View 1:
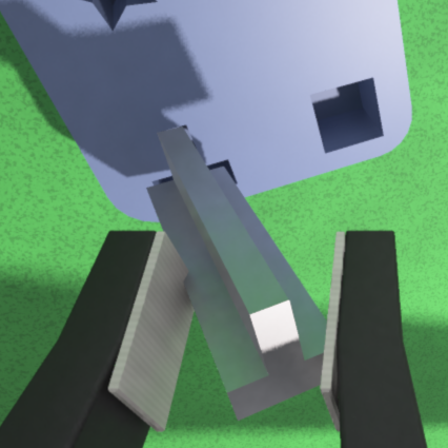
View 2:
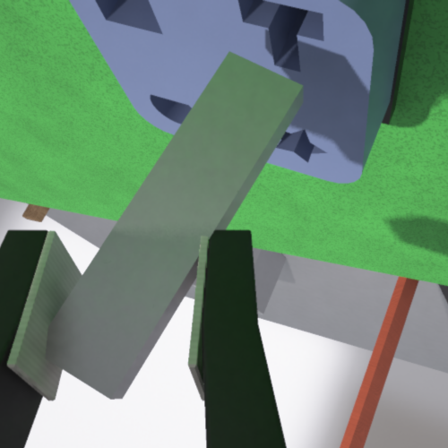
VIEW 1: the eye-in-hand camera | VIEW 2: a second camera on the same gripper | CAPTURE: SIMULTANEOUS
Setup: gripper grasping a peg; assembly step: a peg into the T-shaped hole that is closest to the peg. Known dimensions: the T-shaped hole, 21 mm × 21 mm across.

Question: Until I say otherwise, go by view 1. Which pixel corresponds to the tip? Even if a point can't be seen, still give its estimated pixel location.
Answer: (182, 166)
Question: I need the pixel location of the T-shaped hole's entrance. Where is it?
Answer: (187, 162)
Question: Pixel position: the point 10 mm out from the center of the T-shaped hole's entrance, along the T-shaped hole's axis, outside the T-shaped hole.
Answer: (190, 180)
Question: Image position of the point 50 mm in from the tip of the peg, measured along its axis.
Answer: (234, 263)
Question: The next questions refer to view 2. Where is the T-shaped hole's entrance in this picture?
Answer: (283, 38)
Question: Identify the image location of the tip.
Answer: (268, 92)
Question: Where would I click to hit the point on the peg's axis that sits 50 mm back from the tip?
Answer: (161, 264)
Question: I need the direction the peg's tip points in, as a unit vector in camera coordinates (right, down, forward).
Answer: [0.49, -0.85, 0.18]
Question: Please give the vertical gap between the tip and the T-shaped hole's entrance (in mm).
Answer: 11.8 mm
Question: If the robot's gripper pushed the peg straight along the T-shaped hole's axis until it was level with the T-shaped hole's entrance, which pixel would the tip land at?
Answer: (286, 55)
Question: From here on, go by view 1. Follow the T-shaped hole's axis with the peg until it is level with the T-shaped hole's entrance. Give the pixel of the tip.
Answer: (178, 145)
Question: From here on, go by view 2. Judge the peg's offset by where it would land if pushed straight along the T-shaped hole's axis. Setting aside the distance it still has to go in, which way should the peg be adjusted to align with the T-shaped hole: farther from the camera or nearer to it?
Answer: Nearer
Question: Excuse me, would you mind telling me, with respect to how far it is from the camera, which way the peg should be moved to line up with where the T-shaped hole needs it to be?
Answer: Nearer the camera
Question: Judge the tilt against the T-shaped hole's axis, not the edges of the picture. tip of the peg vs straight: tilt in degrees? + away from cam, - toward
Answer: -6.2°
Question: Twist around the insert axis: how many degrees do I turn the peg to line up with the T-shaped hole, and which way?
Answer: 5.1°, counterclockwise
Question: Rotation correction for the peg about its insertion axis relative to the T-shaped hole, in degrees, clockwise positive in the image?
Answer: -5.1
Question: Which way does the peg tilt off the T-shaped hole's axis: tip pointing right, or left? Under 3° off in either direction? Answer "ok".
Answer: right
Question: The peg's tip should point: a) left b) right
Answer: a
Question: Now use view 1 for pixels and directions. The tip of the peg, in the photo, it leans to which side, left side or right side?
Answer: left
